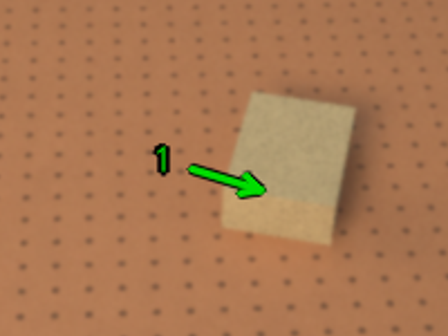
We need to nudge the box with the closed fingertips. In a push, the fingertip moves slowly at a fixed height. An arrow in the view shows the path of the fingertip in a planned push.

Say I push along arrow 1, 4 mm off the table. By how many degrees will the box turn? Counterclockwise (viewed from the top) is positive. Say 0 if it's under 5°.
22
